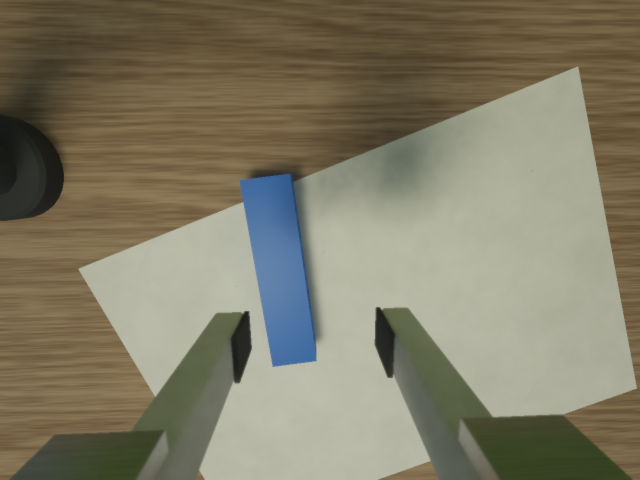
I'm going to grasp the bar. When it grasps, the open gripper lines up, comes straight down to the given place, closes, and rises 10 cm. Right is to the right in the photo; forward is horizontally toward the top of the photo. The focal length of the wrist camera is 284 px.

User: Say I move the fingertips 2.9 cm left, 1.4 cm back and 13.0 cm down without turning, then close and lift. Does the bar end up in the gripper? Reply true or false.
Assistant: true

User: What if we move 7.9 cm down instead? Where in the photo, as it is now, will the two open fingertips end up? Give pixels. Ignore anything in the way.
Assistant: [272, 276] and [351, 274]

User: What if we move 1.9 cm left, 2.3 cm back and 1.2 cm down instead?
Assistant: [222, 358] and [334, 355]
